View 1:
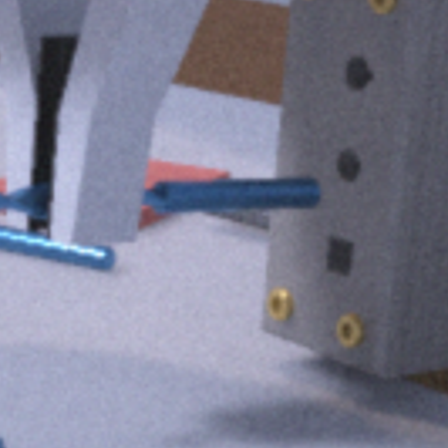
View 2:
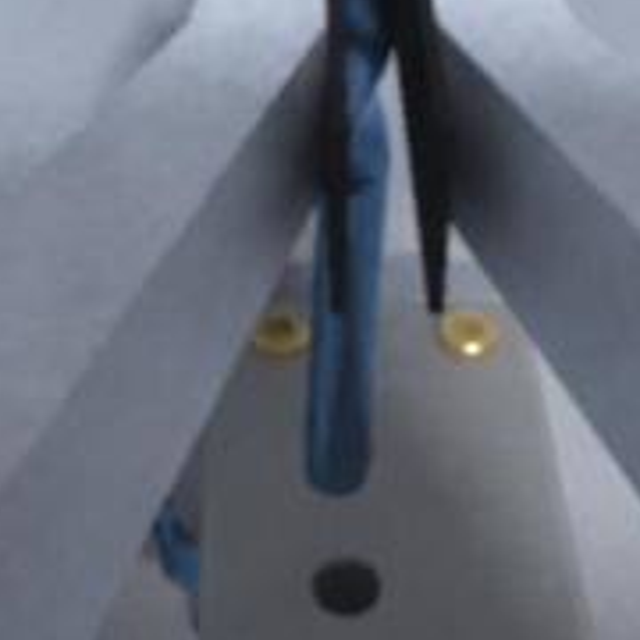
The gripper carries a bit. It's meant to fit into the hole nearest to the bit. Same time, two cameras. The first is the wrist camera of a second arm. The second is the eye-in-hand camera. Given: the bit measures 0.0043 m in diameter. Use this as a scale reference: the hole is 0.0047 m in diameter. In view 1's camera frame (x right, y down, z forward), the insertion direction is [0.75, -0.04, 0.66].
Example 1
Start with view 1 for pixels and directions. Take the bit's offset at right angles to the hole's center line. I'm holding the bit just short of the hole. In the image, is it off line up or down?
down
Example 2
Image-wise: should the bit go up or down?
Up
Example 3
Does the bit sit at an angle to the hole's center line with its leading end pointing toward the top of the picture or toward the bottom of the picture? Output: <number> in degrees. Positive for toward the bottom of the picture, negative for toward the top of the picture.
2.2
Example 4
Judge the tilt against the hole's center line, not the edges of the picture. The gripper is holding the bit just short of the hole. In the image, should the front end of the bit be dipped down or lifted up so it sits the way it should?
up
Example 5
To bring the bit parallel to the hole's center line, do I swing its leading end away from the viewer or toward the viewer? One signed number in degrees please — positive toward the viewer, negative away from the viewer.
-0.6
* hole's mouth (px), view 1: (348, 165)
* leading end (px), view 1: (312, 192)
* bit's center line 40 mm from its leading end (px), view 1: (68, 200)
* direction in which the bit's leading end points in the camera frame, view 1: [0.76, -0.01, 0.65]
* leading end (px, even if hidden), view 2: (335, 474)
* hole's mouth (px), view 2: (345, 585)
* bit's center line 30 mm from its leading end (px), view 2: (356, 114)
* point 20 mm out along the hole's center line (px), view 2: (352, 361)
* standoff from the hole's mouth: 6.8 mm
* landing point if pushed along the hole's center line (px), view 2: (334, 544)
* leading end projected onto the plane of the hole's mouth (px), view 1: (349, 189)
